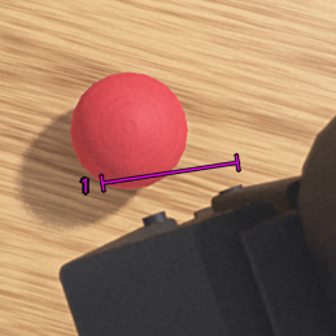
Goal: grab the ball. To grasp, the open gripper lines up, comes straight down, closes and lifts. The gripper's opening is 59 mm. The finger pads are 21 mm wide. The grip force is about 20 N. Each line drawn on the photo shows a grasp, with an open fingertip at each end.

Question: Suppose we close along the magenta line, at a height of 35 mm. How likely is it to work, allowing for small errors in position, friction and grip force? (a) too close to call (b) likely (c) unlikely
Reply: c
